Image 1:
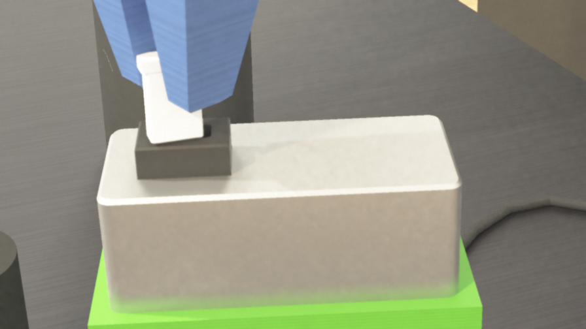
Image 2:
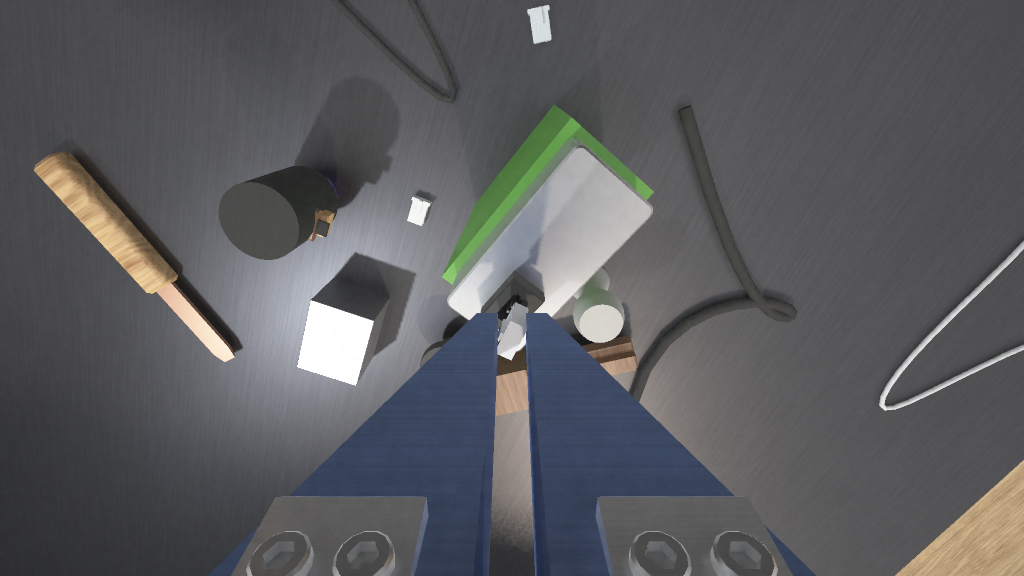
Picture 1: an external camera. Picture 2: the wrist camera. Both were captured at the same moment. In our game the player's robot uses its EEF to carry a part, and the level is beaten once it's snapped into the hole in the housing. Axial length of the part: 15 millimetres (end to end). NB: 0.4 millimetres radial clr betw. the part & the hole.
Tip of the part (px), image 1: [175, 136]
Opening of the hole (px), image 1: [183, 132]
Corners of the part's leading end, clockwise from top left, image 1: [147, 135], [198, 128], [203, 137], [151, 144]
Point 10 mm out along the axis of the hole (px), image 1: [178, 78]
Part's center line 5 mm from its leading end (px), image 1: [173, 109]
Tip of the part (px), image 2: [515, 317]
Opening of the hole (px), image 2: [511, 309]
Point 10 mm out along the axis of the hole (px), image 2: [510, 325]
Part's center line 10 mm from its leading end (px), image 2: [512, 332]
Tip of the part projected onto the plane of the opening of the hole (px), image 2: [515, 316]
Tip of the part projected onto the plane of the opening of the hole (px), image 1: [175, 138]

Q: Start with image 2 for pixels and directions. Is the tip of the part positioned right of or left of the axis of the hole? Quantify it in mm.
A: Right, 1.3 mm

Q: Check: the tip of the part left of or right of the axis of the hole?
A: Right

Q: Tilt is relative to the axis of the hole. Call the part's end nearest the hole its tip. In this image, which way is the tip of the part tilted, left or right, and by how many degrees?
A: Right, 3 degrees

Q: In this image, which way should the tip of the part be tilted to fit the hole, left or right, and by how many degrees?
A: Left, 3 degrees

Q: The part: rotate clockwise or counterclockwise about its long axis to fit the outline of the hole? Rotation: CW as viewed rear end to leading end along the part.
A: Clockwise

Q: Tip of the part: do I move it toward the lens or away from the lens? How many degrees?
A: Toward the lens, 3°

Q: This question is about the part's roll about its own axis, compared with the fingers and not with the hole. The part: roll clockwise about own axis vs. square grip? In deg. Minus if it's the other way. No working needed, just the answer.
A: 24

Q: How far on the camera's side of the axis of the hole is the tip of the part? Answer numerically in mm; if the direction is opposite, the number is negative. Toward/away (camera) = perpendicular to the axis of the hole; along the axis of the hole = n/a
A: -2.4

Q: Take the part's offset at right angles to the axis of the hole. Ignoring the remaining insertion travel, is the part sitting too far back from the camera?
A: Yes.
